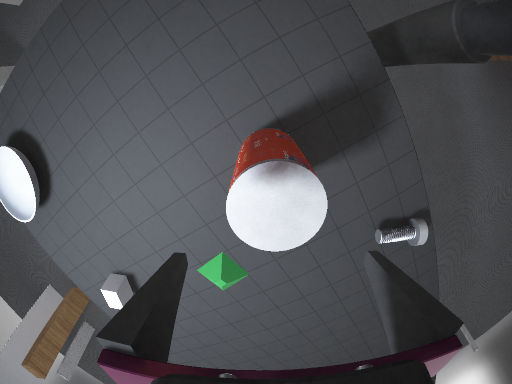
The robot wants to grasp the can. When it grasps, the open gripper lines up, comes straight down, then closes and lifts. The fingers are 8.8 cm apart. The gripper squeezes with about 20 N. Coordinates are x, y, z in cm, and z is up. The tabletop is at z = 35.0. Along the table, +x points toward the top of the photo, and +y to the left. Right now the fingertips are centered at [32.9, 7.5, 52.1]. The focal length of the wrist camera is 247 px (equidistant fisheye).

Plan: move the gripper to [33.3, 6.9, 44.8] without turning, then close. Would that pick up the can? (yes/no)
yes
